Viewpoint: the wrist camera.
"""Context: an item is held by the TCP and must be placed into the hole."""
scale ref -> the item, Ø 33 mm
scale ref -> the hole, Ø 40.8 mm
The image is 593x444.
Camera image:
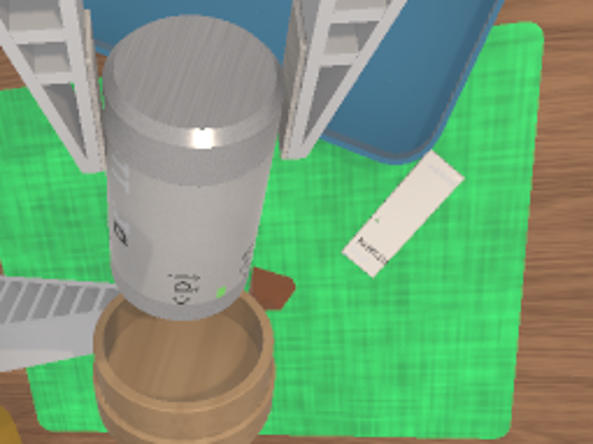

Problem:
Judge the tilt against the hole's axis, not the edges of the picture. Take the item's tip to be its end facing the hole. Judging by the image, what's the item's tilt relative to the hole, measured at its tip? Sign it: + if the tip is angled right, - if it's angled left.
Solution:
-4°

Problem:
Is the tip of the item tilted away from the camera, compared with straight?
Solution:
Yes

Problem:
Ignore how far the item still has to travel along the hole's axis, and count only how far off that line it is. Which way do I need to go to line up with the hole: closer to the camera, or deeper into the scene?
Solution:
Closer to the camera.

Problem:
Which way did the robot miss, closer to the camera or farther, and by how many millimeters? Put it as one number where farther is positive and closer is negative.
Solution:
+7.3 mm
